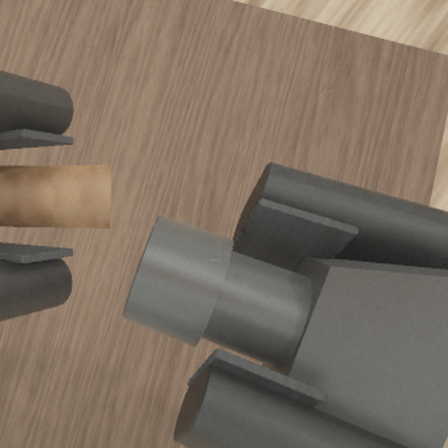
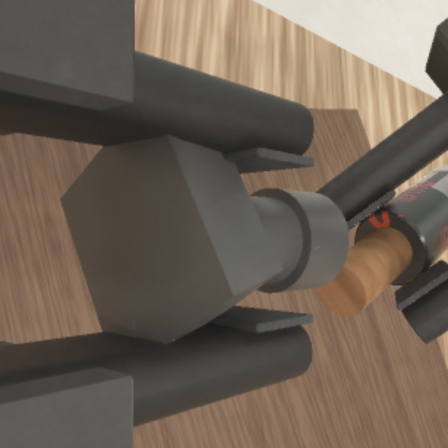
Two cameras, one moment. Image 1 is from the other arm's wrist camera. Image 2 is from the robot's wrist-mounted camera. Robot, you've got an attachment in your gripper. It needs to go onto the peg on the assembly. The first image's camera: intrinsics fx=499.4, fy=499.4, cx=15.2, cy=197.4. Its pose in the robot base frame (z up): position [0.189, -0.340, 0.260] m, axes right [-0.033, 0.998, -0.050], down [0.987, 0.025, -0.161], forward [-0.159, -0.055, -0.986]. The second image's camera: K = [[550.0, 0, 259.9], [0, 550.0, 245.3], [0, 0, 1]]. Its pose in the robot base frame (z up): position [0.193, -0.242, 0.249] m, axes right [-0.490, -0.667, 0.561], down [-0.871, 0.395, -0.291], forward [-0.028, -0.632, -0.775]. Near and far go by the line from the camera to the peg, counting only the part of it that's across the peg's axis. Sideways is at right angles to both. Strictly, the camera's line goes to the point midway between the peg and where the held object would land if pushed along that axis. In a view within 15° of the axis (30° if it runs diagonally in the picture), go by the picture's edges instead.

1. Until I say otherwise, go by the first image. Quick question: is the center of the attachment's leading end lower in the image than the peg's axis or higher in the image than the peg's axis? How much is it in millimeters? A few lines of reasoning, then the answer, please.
Leading end at (141, 266), peg at (110, 196)
Gap along the axis ≈ 5.6 mm
Pushed straight on, it lands at (110, 265)
Its miss has a component of 68.3 px toward the bottom of the picture
Scale that way ≈ 5.21 px/mm
Offset = 68.3 / 5.21 = 13.1 mm
Answer: 13.1 mm lower

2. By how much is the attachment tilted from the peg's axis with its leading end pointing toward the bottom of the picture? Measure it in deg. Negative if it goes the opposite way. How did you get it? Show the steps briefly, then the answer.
Leading end at (141, 266)
30 mm back along its center line: (317, 332)
If it were straight, that would be at (317, 271)
The difference has a component of 57.8 px toward the bottom of the picture
At about 5.95 px/mm, that's 57.8 / 5.95 = 9.7 mm
Its back end leans asin(9.7 / 30) = 19° that way, so its leading end points toward the top of the picture
Answer: -19

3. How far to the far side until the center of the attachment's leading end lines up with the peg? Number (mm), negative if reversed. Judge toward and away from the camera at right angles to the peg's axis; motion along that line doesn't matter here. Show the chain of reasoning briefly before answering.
The first image: leading end at (141, 266), peg at (110, 196)
The second image: leading end at (308, 240), peg at (340, 291)
Let g be the gap along the axis, d the offset away from the first image's camera, and s the offset downward in the first image
s ≈ 13.1 mm
In the first image it looks 5.7 mm out along the axis: 1.0 g - 0.02 d = 5.7
In the second image it looks -1.8 mm out along the axis: 0.65 g + 0.75 d - 0.12 s = -1.8
Solving: g = 5.6 mm, d = -5.2 mm
Answer: 5.2

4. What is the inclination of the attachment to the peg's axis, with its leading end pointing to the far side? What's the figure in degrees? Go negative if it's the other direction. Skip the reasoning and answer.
9
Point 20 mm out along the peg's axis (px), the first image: (216, 197)
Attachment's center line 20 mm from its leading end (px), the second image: (243, 240)
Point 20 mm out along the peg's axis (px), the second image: (289, 334)
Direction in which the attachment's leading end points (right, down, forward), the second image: [0.65, 0.00, 0.76]
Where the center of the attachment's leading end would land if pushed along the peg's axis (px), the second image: (322, 231)
